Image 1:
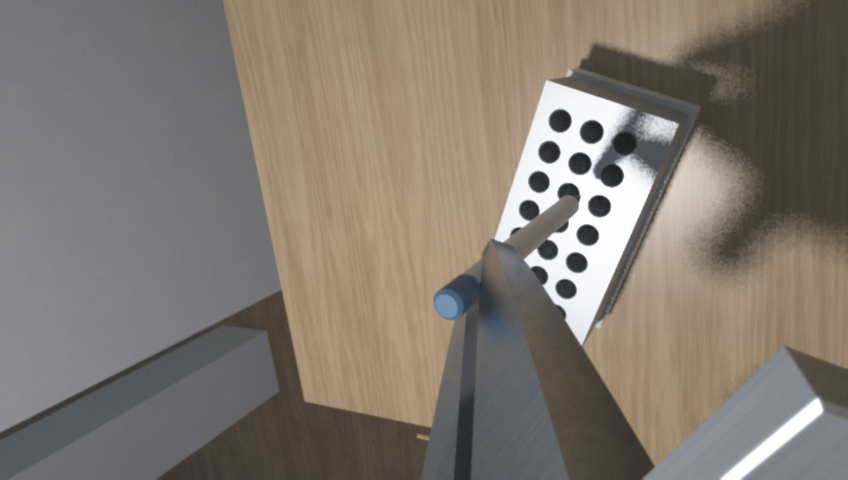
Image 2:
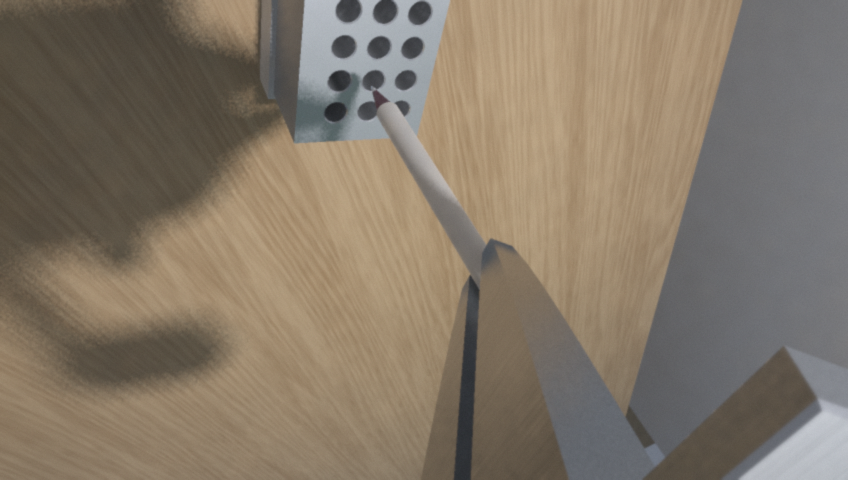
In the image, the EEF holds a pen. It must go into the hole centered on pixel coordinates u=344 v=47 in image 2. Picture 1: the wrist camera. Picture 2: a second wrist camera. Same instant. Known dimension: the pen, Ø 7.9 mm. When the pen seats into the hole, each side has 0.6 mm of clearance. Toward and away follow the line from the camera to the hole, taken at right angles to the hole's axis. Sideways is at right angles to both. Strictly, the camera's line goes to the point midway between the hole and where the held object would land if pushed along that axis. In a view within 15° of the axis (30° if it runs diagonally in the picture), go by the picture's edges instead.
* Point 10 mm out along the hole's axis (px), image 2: [352, 61]
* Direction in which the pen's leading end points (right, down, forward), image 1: [0.49, -0.28, 0.83]
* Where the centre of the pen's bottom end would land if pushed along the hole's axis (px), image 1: [591, 187]
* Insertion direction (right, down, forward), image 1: [0.49, -0.28, 0.83]
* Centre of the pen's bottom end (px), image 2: [371, 87]
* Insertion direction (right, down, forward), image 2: [-0.38, -0.69, 0.62]
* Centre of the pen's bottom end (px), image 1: [580, 196]
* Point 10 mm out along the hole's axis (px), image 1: [593, 211]
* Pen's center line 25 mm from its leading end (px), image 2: [395, 126]
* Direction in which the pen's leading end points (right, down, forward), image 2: [-0.38, -0.69, 0.62]
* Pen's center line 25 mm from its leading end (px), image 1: [562, 211]
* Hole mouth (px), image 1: [599, 206]

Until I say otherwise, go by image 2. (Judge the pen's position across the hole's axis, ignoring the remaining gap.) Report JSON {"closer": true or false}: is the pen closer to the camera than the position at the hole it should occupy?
{"closer": false}

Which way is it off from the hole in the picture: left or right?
Right
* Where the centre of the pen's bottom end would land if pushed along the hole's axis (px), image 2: [357, 63]
